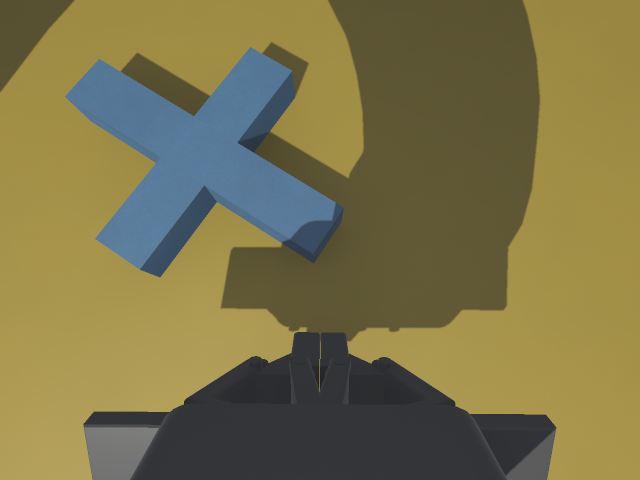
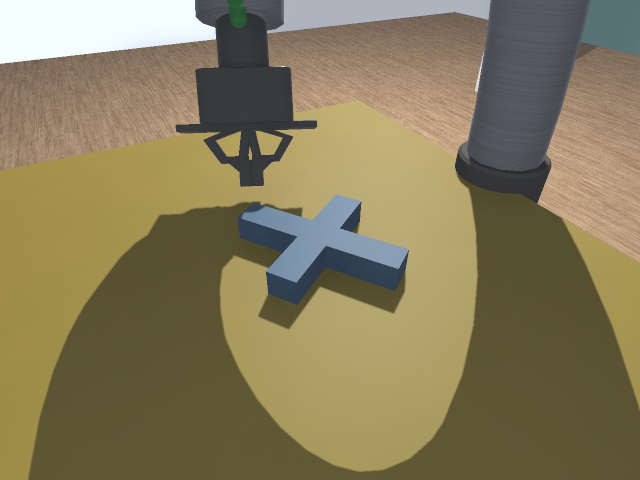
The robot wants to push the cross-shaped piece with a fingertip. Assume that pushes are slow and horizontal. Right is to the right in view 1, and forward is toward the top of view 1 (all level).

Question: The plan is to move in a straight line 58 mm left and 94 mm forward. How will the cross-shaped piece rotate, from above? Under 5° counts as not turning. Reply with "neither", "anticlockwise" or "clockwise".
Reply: neither

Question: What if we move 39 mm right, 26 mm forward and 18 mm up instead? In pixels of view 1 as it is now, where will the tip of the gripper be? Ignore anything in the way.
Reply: (425, 277)

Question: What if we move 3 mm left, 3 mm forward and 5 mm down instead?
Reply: (311, 341)

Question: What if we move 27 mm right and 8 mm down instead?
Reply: (385, 349)
